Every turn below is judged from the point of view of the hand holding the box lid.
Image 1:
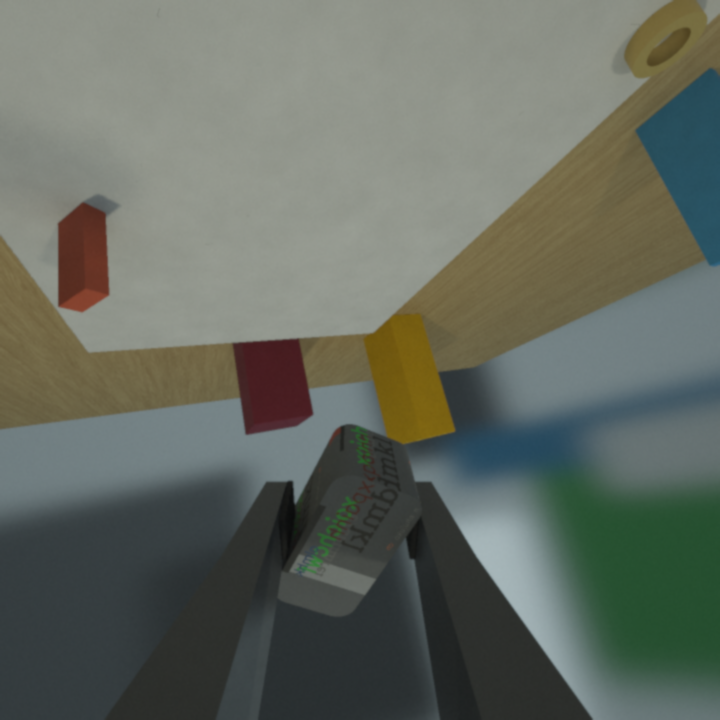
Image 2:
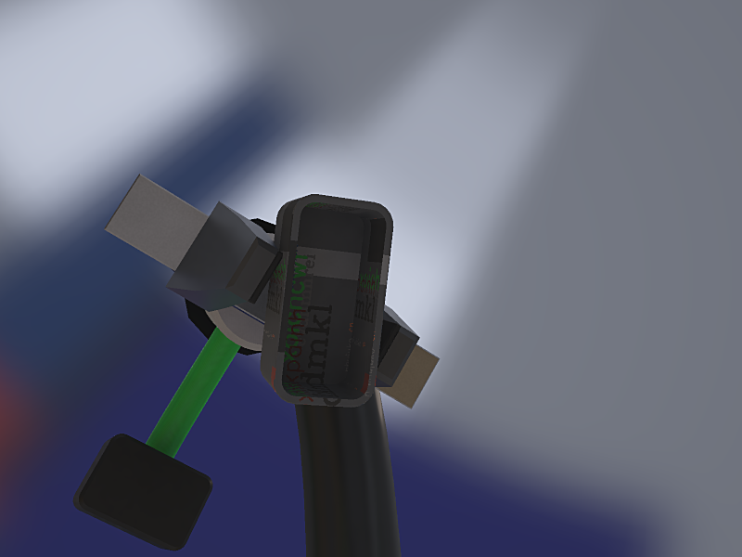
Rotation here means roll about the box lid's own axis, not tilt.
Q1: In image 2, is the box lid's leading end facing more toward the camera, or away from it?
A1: Toward

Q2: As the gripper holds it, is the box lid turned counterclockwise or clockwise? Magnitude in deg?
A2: 25° clockwise
